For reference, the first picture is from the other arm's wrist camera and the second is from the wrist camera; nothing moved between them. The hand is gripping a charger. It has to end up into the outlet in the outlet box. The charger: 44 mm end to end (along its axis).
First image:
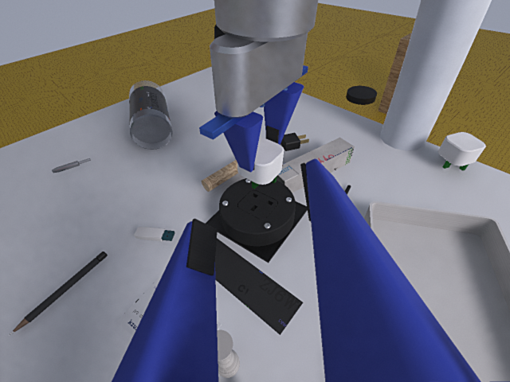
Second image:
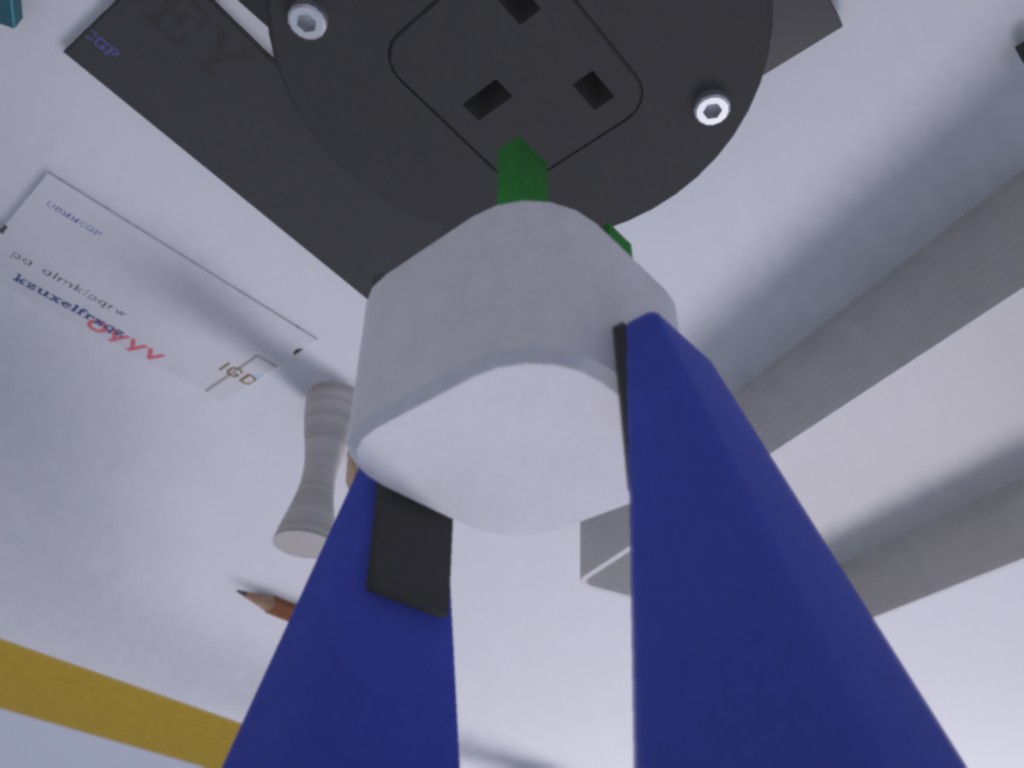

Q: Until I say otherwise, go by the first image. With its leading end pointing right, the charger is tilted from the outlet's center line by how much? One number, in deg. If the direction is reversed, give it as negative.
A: -3
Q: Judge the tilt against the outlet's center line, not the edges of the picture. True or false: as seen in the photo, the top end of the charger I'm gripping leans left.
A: False
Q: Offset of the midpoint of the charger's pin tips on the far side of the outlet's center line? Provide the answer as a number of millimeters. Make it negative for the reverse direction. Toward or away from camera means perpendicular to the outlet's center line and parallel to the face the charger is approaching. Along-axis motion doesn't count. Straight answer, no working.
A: -2.2
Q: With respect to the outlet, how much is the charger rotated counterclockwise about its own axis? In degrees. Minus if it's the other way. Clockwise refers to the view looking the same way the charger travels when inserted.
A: 0
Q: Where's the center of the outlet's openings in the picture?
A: (257, 204)
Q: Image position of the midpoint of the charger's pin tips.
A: (259, 182)
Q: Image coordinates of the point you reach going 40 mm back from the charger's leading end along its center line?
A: (260, 152)
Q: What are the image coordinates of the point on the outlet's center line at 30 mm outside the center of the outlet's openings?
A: (256, 185)
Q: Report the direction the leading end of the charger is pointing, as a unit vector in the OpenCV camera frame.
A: [0.00, 0.69, 0.72]
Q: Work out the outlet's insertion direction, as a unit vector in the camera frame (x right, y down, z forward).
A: [0.05, 0.70, 0.72]
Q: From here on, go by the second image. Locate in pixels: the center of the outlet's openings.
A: (517, 78)
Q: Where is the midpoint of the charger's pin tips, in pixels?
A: (521, 227)
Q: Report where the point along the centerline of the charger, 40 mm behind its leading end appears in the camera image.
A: (524, 439)
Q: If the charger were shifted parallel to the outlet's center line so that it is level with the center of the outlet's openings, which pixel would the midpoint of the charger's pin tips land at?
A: (530, 91)
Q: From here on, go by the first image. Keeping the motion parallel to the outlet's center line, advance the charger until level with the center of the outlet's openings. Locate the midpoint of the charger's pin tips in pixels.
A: (260, 205)
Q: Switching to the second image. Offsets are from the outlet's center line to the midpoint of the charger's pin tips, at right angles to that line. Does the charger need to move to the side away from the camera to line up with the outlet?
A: No
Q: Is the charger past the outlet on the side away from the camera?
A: Yes
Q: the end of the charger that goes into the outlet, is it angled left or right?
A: left
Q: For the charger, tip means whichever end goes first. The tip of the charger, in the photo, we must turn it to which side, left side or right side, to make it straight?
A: right
